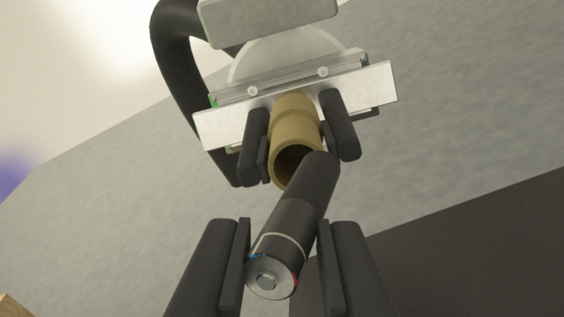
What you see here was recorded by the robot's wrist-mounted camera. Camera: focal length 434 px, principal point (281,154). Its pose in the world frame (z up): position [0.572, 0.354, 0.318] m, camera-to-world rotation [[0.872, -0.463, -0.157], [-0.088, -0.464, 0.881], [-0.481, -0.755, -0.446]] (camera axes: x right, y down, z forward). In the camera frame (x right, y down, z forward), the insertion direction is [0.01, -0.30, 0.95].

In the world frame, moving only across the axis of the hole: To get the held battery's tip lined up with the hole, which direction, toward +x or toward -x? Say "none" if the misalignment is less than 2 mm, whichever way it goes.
-x
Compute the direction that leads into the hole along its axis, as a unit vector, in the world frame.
[0.00, 0.98, -0.21]
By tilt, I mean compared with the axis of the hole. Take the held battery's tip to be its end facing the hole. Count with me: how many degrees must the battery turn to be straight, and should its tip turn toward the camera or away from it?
5.5 degrees, away from the camera.
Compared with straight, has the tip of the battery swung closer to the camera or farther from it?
closer
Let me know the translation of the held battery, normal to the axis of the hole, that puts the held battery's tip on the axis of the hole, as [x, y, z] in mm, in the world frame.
[-5.7, 0.5, 2.3]
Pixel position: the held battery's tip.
(320,167)
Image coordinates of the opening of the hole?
(297,167)
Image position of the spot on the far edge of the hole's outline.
(300,189)
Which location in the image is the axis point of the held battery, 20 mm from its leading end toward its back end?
(302,207)
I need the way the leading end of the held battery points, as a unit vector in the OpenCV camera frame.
[0.29, -0.41, 0.86]
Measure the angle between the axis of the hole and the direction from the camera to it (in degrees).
19.1
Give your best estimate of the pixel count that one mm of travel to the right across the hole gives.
3.7
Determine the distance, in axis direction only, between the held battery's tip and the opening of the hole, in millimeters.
3
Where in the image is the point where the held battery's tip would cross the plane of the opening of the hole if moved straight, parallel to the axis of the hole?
(320,164)
